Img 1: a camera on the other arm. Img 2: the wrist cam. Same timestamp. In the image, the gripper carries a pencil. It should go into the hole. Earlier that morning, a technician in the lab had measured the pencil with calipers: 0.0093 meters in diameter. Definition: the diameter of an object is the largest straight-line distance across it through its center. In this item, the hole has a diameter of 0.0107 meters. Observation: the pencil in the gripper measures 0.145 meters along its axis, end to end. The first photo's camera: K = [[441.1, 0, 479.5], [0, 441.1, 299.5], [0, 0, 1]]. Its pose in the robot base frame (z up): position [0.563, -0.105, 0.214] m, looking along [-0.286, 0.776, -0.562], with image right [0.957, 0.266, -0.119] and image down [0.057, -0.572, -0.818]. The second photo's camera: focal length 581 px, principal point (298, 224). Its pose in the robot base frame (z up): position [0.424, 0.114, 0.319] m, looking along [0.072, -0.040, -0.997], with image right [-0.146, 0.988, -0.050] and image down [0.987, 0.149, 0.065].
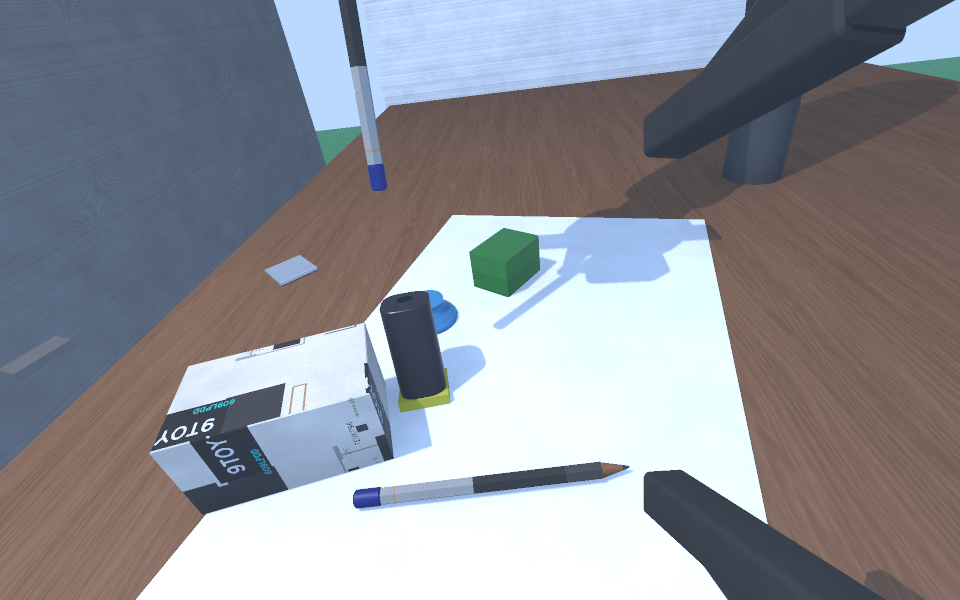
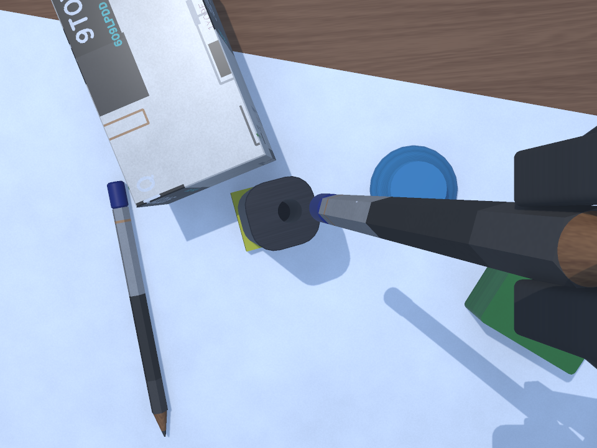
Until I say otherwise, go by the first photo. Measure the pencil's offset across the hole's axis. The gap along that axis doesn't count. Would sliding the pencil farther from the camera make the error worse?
Yes
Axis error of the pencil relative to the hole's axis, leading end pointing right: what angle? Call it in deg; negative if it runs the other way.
-3
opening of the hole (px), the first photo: (404, 299)
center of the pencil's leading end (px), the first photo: (379, 190)
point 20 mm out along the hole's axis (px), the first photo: (397, 269)
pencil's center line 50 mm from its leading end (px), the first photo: (363, 94)
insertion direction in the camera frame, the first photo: [0.14, 0.91, 0.38]
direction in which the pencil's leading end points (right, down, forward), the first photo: [0.09, 0.93, 0.37]
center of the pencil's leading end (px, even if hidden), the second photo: (322, 207)
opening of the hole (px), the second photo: (289, 211)
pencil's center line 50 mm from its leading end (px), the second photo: (367, 214)
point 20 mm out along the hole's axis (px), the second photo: (296, 210)
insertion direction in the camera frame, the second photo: [-0.15, -0.01, 0.99]
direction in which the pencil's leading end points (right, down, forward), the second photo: [-0.18, -0.06, 0.98]
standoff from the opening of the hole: 68 mm
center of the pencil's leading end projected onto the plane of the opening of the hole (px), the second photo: (292, 210)
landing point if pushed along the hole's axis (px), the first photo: (404, 298)
